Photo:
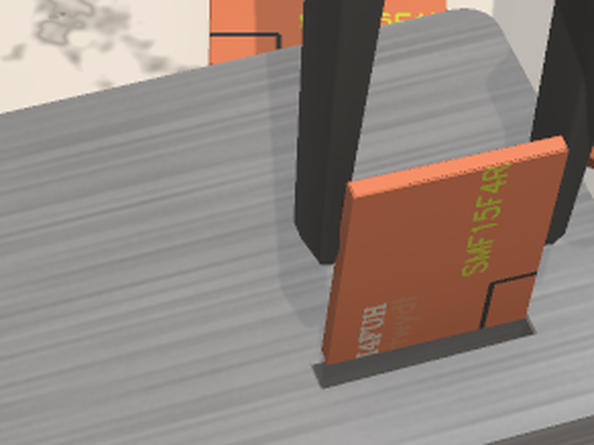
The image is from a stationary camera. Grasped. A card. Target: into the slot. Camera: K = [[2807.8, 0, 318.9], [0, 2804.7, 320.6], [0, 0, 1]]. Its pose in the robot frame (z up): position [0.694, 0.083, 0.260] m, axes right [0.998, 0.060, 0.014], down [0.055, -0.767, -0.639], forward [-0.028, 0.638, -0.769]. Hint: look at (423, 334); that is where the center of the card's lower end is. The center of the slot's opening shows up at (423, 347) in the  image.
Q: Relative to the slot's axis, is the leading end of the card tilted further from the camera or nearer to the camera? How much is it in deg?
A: Further, 5°

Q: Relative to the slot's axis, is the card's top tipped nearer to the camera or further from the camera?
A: Nearer

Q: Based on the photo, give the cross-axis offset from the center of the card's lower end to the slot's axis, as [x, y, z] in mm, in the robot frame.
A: [0.0, -0.5, 0.0]

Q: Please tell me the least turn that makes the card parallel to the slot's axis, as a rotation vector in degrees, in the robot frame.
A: [-5, -4, 0]

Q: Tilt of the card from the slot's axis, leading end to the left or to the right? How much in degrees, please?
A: Left, 4°

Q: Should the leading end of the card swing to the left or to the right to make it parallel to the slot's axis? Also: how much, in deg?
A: Right, 4°

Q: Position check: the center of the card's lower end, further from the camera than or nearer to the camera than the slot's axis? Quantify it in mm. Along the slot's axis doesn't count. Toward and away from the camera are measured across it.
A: Further, 1 mm

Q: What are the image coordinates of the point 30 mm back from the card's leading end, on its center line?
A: (456, 176)

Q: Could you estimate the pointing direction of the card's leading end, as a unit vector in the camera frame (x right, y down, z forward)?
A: [-0.08, 0.56, 0.83]

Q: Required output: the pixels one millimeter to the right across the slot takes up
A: 8.8

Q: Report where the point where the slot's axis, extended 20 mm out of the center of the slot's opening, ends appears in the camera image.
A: (431, 231)

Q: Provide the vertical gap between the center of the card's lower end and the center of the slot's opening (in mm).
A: 2 mm

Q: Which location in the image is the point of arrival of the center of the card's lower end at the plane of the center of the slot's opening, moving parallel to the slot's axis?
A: (423, 344)

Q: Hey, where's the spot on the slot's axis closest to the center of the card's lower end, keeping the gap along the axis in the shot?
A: (424, 338)
